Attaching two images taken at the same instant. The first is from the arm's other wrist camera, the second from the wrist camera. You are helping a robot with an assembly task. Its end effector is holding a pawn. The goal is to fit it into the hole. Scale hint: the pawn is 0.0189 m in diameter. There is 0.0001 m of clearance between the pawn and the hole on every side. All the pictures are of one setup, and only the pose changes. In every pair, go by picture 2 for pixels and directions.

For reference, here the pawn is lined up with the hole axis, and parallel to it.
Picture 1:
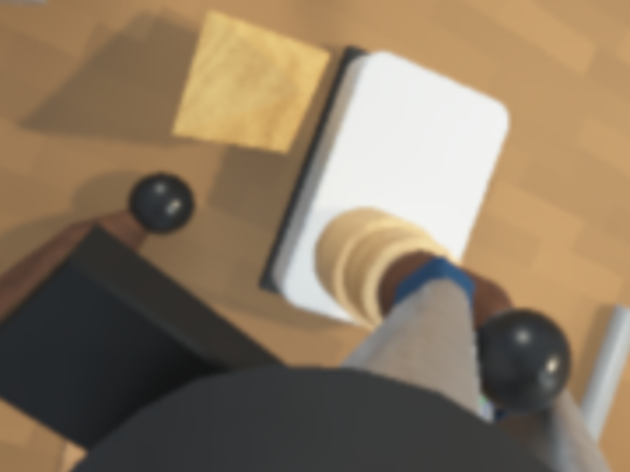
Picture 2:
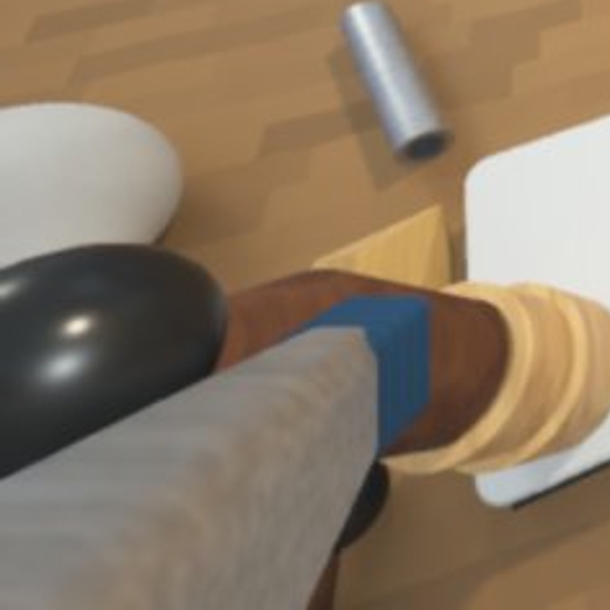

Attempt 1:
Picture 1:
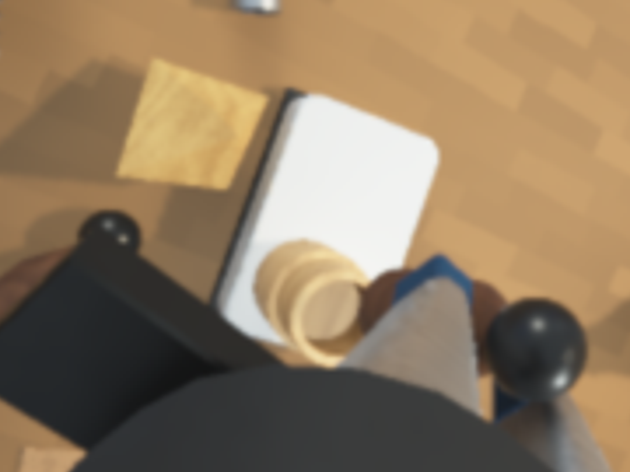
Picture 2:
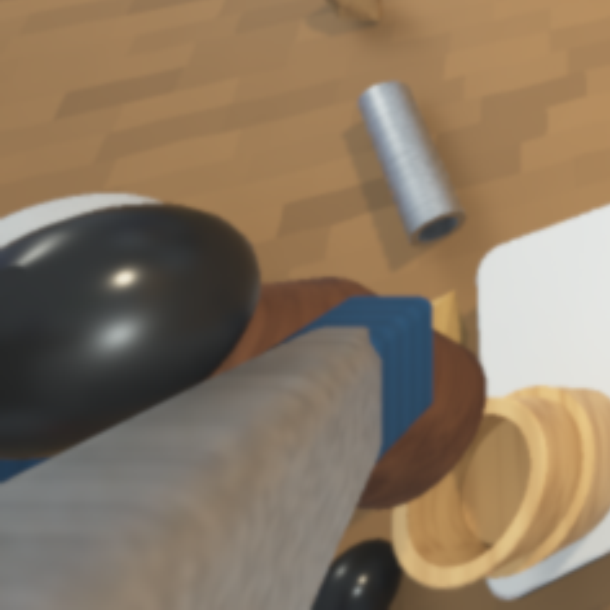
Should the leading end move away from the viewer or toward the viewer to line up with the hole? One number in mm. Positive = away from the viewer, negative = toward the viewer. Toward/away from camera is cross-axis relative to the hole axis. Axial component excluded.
1.5
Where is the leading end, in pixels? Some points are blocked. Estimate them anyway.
(415, 419)
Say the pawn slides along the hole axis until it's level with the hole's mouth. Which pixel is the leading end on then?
(492, 416)

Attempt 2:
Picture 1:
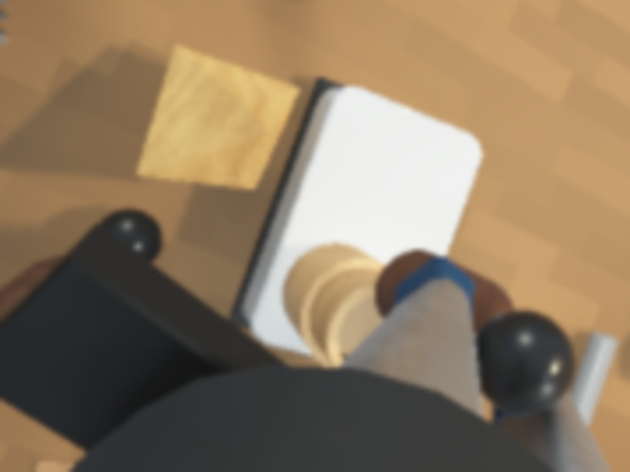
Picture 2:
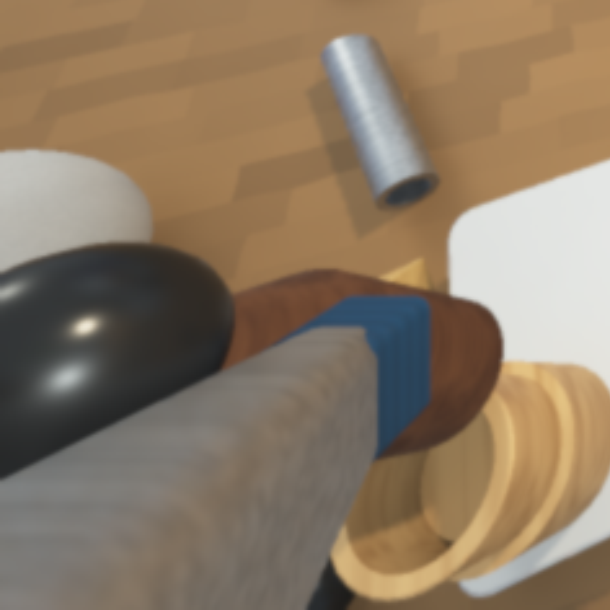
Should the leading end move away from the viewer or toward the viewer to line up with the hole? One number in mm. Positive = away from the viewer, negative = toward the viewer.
-0.3
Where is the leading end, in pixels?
(438, 370)
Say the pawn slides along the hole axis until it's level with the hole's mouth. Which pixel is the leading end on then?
(444, 370)

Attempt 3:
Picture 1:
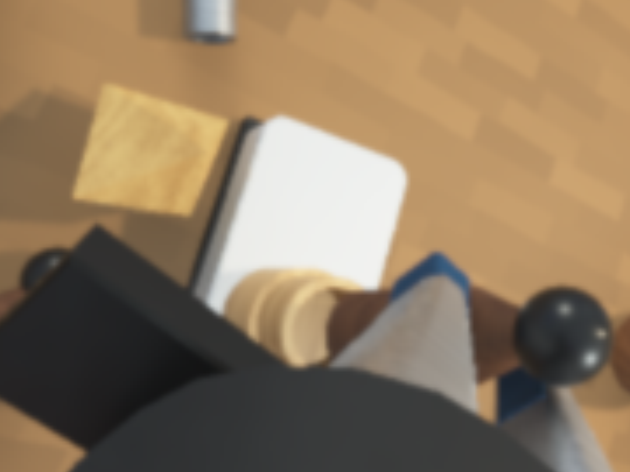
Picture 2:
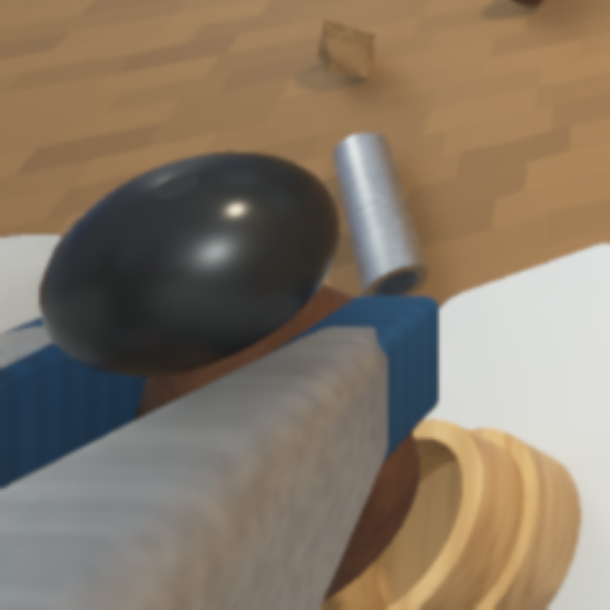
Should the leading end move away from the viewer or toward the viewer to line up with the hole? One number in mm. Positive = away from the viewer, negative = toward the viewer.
0.0
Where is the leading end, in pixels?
(330, 510)
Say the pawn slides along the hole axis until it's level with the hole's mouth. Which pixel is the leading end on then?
(389, 522)

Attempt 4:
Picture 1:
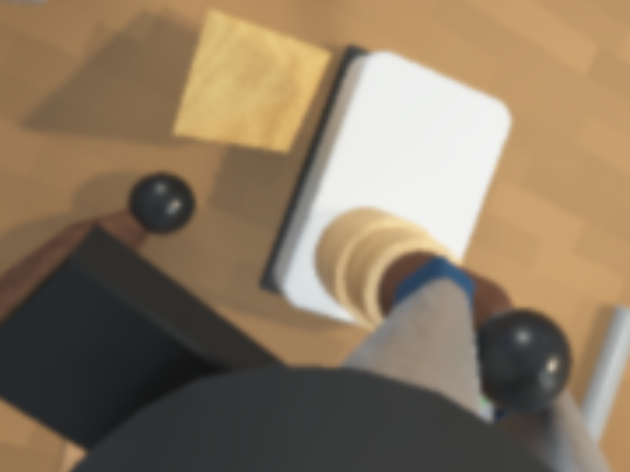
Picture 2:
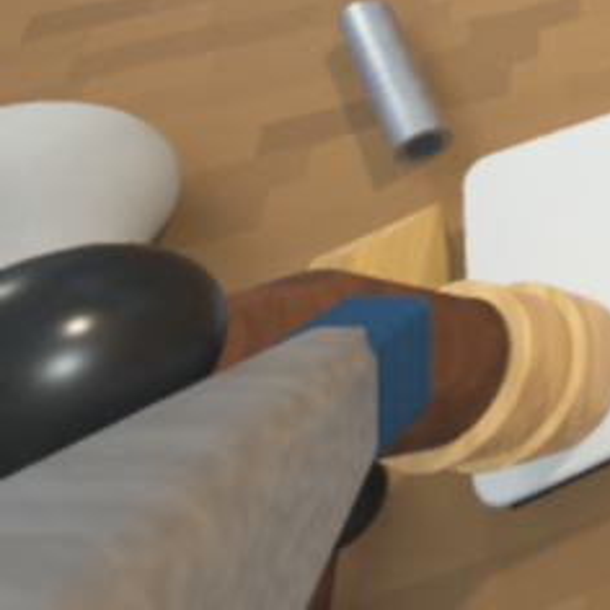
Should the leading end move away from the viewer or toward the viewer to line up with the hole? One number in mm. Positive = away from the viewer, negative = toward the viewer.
0.0
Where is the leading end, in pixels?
(444, 370)
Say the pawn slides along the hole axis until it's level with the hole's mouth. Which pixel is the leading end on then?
(444, 370)
